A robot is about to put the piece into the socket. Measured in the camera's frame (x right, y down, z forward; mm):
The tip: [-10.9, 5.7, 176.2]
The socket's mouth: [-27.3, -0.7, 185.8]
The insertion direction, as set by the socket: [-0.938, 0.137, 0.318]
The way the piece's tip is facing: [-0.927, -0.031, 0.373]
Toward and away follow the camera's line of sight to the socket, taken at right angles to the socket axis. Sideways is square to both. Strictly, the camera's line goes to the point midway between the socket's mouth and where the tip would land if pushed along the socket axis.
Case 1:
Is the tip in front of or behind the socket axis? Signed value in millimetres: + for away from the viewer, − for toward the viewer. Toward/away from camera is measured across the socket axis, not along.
-4.3
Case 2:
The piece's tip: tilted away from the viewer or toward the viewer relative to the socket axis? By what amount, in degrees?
Away, 4 deg
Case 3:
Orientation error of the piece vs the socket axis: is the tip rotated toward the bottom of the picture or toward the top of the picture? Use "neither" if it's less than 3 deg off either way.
Up
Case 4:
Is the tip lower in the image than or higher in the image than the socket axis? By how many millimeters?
Lower, 8.7 mm
